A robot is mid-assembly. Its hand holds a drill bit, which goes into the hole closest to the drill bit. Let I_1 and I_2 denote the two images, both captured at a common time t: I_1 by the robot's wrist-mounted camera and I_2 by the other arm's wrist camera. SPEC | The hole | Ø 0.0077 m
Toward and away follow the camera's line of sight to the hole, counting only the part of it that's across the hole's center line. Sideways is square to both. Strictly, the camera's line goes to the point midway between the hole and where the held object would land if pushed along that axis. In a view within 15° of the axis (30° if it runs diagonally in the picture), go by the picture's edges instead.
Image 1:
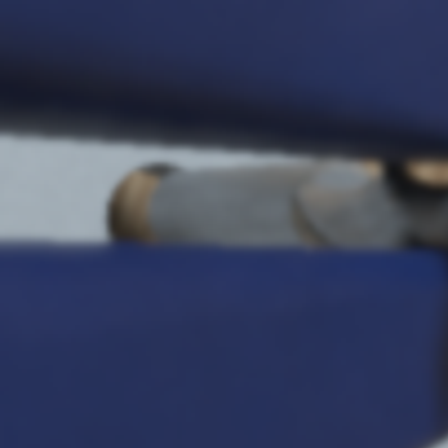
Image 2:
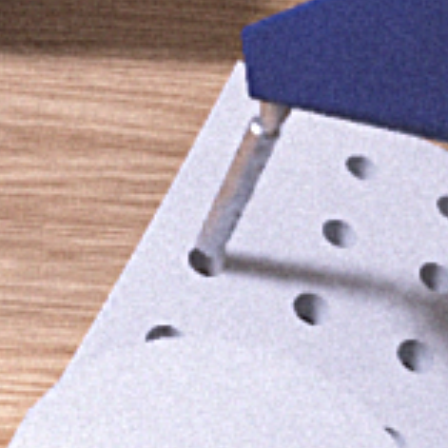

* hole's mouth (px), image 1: (161, 220)
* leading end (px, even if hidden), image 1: (188, 211)
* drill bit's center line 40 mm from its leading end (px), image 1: (399, 207)
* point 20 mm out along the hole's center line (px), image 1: (257, 197)
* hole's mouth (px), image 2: (207, 261)
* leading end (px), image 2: (208, 246)
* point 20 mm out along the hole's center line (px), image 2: (237, 186)
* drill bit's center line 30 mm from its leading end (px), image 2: (265, 127)
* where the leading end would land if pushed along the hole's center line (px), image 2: (204, 258)
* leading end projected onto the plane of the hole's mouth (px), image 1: (173, 215)
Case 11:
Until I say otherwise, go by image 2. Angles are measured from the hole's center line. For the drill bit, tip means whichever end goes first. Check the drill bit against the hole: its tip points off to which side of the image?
Left
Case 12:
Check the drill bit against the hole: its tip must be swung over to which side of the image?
Right
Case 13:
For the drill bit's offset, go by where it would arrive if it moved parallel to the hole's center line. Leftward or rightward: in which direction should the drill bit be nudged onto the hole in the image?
Rightward
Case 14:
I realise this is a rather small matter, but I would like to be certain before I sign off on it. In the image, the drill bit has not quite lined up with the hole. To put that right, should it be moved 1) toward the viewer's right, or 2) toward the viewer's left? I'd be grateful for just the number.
1
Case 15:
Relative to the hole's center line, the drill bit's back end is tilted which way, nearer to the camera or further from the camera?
further
